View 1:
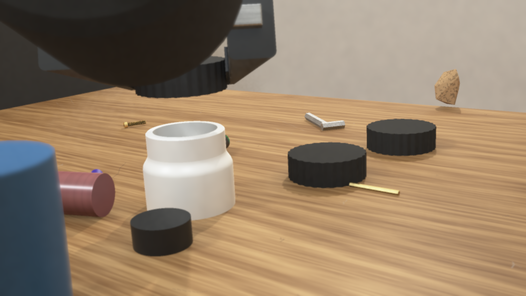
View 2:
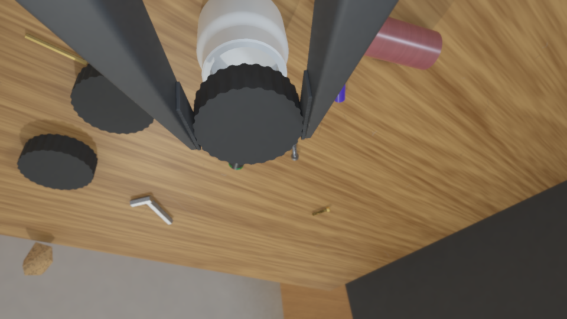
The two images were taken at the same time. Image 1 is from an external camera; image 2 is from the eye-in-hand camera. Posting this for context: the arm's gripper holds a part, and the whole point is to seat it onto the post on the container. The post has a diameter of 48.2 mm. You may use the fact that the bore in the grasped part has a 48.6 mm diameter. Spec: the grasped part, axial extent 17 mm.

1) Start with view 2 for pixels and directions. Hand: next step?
It's lined up and straight, so push it straight on.
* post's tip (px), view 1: (185,129)
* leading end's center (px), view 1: (181,90)
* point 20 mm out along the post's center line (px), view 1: (182,97)
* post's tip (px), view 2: (245,77)
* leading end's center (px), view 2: (247,106)
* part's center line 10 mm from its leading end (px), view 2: (248,120)
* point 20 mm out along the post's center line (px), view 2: (247,101)
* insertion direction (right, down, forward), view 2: [-0.12, -0.78, 0.62]
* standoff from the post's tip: 24.2 mm
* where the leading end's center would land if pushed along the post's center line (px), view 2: (245,77)
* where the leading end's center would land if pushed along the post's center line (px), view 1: (185,129)
